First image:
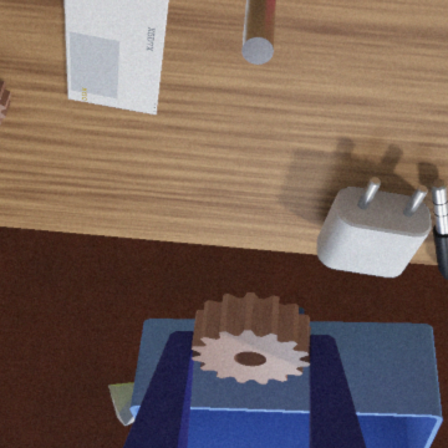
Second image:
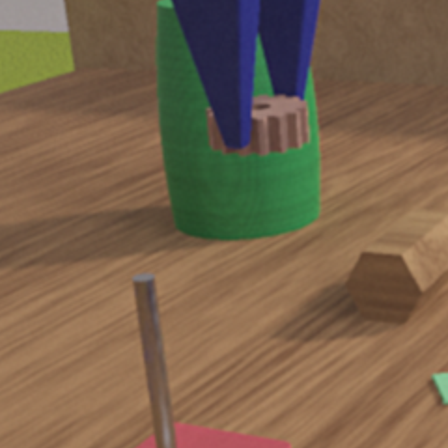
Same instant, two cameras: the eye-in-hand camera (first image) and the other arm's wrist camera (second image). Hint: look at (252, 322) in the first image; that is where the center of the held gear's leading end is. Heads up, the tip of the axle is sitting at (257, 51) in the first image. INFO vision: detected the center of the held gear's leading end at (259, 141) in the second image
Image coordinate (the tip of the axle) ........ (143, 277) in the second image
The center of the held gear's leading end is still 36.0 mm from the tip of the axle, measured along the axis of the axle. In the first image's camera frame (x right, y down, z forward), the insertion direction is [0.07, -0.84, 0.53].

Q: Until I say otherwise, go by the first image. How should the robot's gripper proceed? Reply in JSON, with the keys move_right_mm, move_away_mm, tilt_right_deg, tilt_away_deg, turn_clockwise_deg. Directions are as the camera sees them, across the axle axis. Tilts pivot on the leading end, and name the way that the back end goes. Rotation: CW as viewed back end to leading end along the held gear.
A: {"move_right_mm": -2.4, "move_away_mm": -36.4, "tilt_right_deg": 1, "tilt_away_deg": -1, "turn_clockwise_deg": 0}
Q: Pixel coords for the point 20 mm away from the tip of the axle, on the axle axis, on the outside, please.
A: (252, 128)
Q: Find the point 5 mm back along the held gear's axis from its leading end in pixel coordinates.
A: (251, 345)
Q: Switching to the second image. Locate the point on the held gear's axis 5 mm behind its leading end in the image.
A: (257, 120)
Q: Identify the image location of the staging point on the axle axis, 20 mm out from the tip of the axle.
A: (132, 200)
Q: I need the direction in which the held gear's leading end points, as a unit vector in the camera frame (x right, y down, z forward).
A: [0.05, 0.88, 0.48]
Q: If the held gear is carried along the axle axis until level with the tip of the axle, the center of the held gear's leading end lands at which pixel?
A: (272, 289)
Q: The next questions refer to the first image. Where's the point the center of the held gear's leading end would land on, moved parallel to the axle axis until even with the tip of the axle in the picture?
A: (260, 187)
